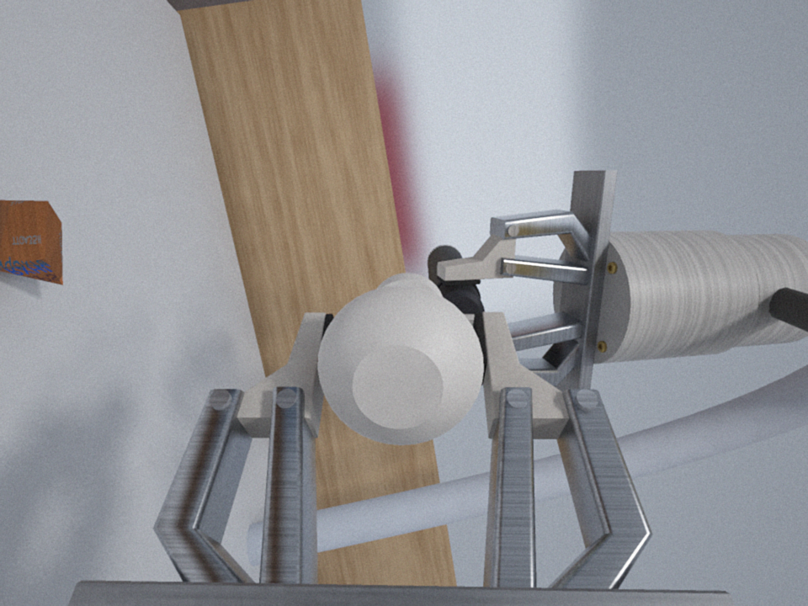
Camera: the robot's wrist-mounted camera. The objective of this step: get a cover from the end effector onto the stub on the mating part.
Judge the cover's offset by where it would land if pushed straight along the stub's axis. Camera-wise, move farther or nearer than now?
Farther

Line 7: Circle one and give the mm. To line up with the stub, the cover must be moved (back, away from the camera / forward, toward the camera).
Back, away from the camera, 14 mm

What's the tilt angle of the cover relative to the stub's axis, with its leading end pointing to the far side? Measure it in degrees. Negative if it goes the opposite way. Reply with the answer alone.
0

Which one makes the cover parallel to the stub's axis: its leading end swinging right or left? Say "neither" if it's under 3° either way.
neither
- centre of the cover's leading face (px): (407, 309)
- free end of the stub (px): (460, 316)
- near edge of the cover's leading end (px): (402, 273)
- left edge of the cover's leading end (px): (371, 313)
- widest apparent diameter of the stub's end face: 41 px
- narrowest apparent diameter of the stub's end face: 39 px
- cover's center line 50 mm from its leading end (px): (399, 371)
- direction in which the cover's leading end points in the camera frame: [0.04, -0.26, 0.96]
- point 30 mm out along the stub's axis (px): (467, 342)
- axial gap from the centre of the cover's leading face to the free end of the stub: 30 mm
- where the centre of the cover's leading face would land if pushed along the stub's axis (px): (409, 287)
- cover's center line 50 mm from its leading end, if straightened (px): (401, 372)
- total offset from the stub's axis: 23 mm
